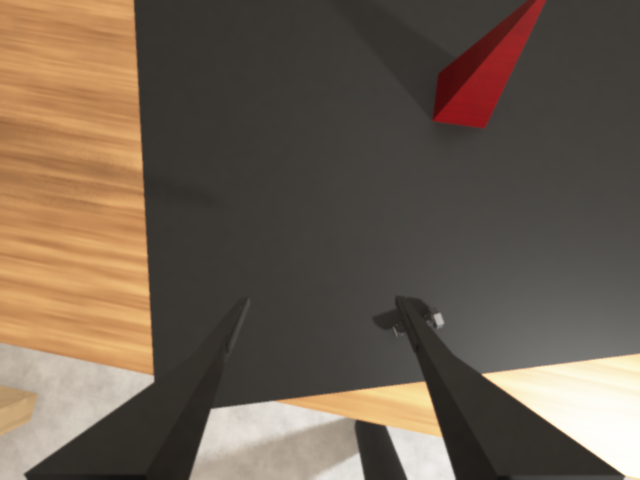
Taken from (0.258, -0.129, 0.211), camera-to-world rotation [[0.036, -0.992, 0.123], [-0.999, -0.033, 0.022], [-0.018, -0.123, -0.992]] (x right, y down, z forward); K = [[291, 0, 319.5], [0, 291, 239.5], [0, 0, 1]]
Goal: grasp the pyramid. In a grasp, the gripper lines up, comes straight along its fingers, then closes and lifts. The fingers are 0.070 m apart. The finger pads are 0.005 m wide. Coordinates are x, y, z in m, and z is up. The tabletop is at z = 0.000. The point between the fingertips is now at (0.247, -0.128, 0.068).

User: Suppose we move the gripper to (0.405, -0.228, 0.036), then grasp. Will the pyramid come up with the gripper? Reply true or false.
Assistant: true

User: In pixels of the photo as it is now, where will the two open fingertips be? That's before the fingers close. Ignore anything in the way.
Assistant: (431, 55) and (540, 53)
